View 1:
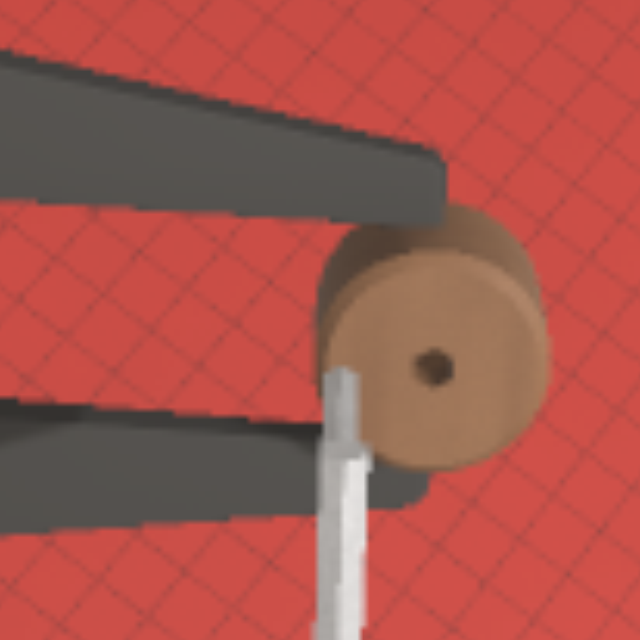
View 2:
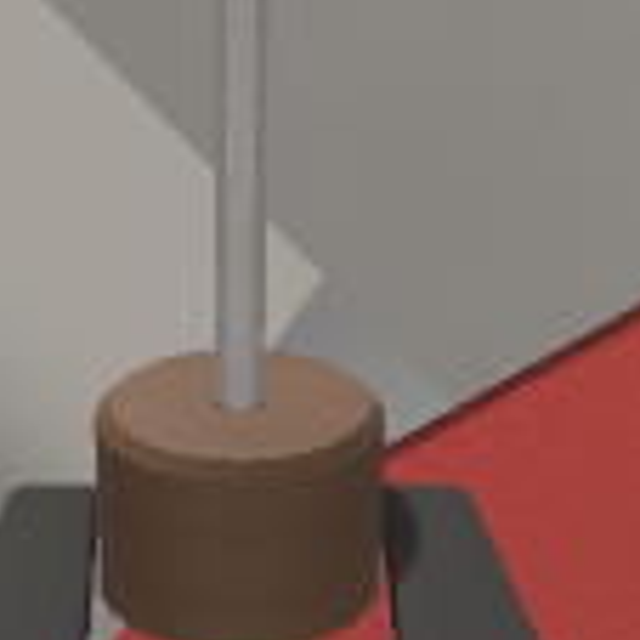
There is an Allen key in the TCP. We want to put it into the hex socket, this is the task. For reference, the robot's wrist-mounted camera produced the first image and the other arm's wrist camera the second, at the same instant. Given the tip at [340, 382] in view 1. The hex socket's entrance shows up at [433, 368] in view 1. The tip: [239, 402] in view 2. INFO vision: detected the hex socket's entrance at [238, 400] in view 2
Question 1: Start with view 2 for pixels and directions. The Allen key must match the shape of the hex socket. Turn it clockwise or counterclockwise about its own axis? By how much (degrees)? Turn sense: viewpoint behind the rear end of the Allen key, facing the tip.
Unclear from this view: probably between 27° clockwise and 11° counterclockwise. I'd look again from closer, or from another side.
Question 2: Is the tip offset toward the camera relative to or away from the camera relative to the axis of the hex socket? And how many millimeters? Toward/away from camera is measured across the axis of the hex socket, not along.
8.9 mm toward
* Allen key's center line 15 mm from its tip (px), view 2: [240, 210]
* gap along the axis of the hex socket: 4.1 mm
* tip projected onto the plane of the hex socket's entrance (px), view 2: [239, 452]
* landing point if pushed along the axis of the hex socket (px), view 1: [340, 365]
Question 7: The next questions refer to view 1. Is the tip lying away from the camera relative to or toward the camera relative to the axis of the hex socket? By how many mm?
0.6 mm toward
